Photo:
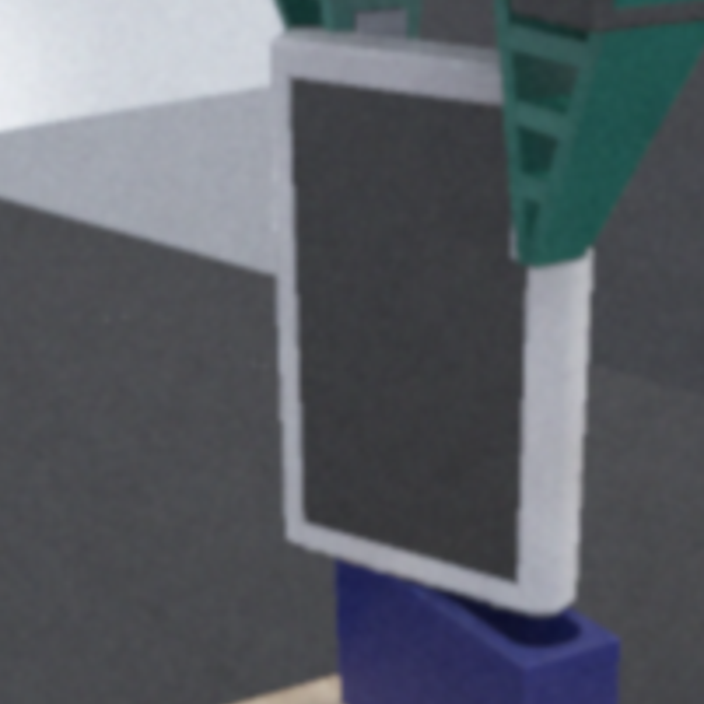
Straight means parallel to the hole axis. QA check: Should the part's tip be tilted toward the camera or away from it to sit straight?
The tip should be tilted 2° toward the camera.

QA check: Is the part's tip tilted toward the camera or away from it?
The tip is tilted 2° away from the camera.

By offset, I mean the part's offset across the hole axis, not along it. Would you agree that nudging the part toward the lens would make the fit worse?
No

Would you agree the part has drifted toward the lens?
No

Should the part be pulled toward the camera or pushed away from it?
pulled

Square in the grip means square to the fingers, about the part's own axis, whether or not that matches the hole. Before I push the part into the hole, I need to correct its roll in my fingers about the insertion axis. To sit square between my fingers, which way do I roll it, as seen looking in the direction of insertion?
Clockwise

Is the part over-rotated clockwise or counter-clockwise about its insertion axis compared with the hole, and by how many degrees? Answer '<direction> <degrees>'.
counter-clockwise 26

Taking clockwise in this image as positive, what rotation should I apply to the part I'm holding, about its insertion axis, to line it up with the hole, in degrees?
+26°

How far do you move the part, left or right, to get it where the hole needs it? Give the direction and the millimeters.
6.7 mm right

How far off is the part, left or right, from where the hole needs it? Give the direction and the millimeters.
6.7 mm left
